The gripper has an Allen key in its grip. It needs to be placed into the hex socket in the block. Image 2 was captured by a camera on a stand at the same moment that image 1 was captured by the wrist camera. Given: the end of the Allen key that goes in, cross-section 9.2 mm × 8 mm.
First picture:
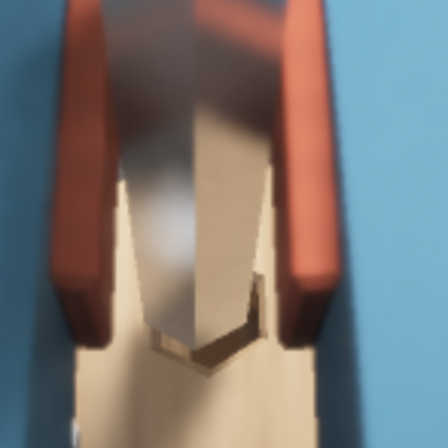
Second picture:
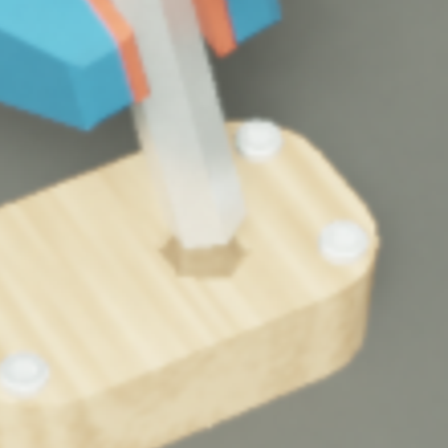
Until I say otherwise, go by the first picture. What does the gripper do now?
Swing the Allen key's back end 13° left, pivoting on its tip. Then slide it straight in.
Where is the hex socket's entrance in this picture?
[207, 312]
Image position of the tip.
[195, 298]
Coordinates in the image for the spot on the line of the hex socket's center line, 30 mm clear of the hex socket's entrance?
[95, 160]
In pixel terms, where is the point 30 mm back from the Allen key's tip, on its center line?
[195, 127]
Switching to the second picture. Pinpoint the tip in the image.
[206, 220]
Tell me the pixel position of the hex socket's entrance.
[204, 245]
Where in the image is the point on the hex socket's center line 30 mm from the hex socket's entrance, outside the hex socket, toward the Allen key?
[215, 48]
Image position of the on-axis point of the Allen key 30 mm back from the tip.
[157, 45]
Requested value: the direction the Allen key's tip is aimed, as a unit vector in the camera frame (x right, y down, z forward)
[0.23, 0.54, 0.81]
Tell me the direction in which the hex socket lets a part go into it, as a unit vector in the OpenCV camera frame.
[0.02, 0.63, 0.77]
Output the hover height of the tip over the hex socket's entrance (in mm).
4.1 mm
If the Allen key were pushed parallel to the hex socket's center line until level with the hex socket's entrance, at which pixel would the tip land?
[204, 245]
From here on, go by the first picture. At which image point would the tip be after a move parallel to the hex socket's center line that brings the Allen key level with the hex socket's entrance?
[206, 313]
